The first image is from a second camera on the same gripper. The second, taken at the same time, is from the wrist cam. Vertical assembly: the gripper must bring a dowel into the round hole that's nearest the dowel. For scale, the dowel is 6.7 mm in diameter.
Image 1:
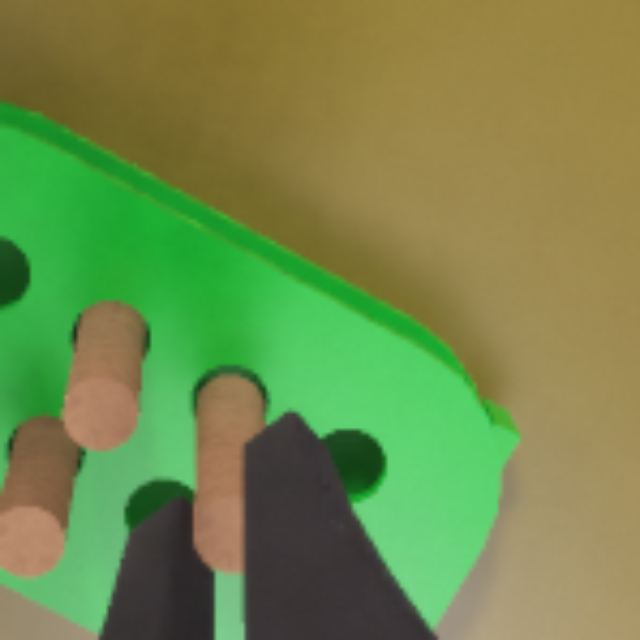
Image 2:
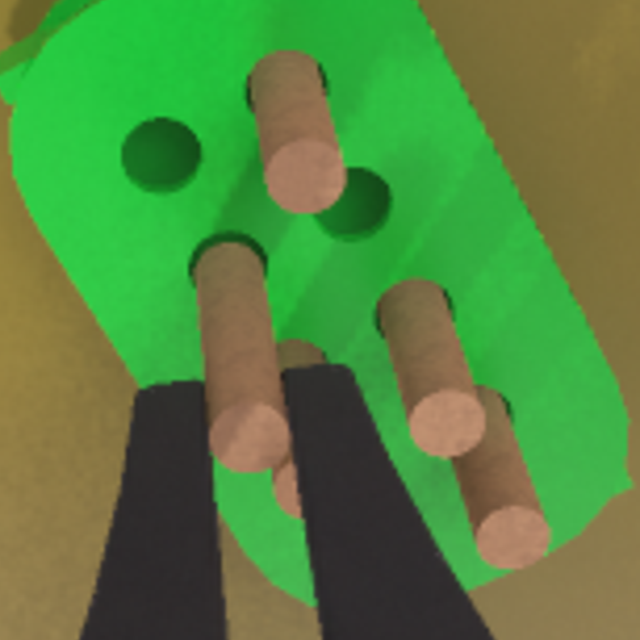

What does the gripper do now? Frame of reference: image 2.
It's lined up and straight, so slide it straight in.
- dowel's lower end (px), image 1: (230, 407)
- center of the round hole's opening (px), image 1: (229, 403)
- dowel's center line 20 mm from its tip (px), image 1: (232, 479)
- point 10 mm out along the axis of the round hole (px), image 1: (231, 436)
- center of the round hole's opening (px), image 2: (228, 267)
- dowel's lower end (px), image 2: (229, 274)
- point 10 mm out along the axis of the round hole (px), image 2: (233, 310)
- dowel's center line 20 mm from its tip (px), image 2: (240, 366)
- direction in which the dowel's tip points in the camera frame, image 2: [0.04, -0.42, 0.90]
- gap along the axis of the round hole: 2 mm
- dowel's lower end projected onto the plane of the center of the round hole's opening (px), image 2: (228, 267)
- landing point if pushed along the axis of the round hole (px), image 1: (230, 403)
